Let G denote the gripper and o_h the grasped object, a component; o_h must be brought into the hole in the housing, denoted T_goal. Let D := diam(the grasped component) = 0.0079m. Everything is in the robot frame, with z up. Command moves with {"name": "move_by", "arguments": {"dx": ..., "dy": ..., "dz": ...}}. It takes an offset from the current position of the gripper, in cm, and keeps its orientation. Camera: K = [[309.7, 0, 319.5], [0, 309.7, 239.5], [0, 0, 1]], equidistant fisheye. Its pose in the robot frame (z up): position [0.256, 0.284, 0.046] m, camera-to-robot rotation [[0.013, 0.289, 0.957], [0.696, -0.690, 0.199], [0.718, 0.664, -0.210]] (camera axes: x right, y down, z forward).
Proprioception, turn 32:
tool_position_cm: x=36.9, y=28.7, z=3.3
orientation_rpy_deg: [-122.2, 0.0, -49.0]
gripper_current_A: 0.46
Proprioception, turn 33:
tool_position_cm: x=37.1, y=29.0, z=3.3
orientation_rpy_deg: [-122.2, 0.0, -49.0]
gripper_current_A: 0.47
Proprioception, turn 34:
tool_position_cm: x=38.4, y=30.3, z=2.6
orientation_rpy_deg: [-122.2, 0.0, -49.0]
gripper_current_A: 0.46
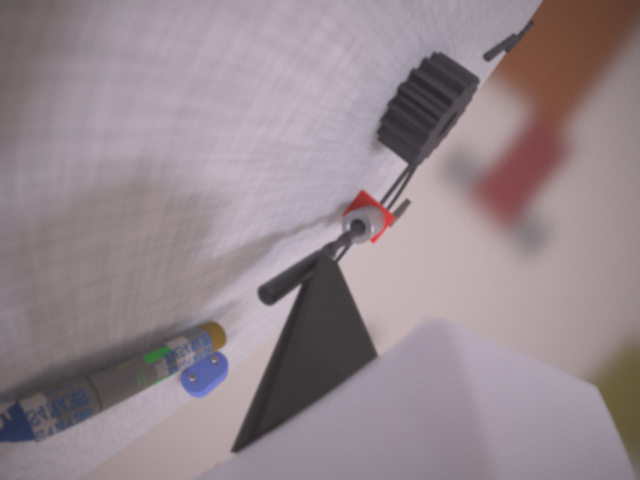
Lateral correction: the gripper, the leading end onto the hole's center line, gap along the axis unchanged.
{"name": "move_by", "arguments": {"dx": 0.1, "dy": -0.2, "dz": -0.3}}
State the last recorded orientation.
[-122.2, 0.0, -49.0]
